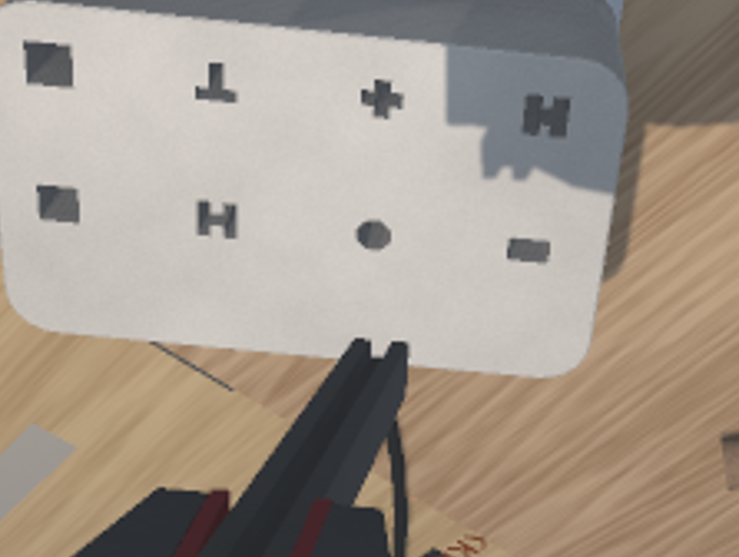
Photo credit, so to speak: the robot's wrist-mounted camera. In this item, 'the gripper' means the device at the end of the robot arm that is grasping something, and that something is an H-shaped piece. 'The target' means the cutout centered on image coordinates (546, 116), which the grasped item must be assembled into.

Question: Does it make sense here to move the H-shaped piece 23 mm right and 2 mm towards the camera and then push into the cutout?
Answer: No. Swing the H-shaped piece's back end 4° right and 20° away from the camera, pivoting on its leading end. Twist it 3° clockwise, as seen from its back end. Then make that move, and push it straight in.
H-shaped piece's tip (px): [380, 367]
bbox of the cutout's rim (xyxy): [521, 94, 570, 138]
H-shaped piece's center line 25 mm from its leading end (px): [346, 425]
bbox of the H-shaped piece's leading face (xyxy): [351, 338, 409, 395]
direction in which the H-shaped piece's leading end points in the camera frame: [0.05, -0.15, 0.99]
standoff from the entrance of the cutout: 79 mm
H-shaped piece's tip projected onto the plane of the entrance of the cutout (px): [424, 117]
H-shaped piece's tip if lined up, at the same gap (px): [548, 366]
